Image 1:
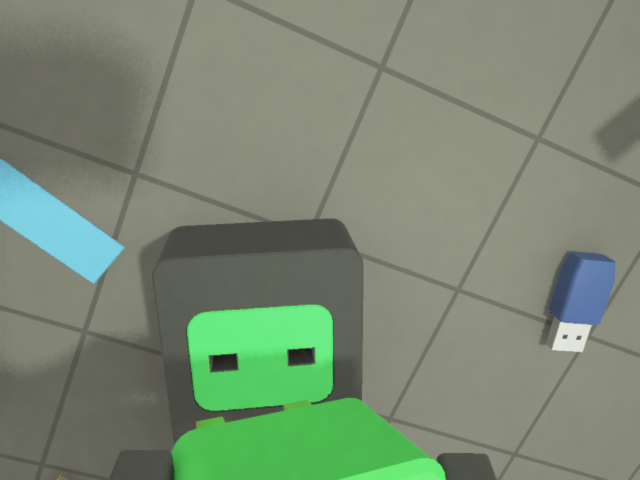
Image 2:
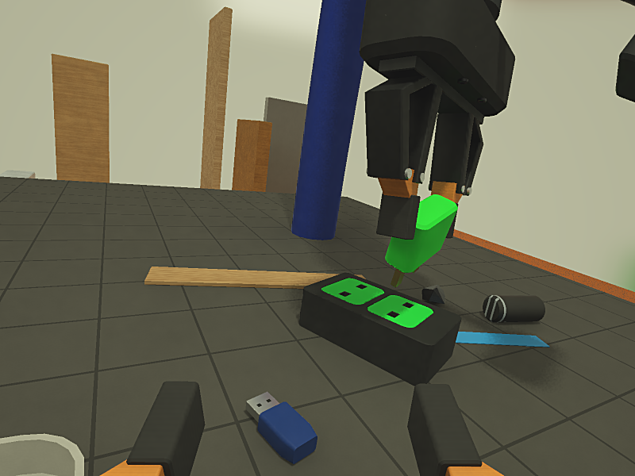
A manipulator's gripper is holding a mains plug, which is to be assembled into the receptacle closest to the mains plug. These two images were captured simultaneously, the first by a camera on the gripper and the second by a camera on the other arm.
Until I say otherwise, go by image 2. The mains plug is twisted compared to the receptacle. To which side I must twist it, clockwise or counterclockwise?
Counterclockwise
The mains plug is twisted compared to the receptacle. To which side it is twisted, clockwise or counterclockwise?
Clockwise
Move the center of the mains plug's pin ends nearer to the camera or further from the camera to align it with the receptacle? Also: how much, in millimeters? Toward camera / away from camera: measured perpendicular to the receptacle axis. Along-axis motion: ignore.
4 mm nearer
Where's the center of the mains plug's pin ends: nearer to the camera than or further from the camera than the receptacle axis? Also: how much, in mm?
4 mm further
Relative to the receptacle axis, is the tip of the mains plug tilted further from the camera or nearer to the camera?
further
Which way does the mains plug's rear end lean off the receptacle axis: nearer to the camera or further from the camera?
nearer
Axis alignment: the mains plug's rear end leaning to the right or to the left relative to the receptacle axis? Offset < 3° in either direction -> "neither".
right
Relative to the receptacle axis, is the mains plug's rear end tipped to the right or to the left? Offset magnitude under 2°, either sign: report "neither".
right
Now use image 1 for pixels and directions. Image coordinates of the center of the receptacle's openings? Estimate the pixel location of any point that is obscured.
[262, 359]
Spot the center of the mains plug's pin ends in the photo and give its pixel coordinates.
[253, 417]
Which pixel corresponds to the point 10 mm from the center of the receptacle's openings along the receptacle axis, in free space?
[263, 380]
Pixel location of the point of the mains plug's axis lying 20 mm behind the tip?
[277, 452]
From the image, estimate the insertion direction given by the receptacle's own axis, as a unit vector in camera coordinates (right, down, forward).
[-0.12, -0.34, 0.93]
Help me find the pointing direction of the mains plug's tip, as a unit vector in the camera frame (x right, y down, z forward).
[-0.37, -0.08, 0.92]
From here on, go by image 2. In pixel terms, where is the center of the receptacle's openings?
[400, 309]
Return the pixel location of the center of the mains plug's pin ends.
[404, 277]
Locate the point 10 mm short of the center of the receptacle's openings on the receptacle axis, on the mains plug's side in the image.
[403, 295]
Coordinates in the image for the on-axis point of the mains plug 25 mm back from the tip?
[416, 246]
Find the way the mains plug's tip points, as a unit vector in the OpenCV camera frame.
[-0.14, 0.80, 0.58]
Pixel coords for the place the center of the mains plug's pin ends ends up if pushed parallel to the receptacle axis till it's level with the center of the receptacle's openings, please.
[398, 306]
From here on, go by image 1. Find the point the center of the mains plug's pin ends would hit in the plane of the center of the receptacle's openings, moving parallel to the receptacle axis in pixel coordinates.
[253, 370]
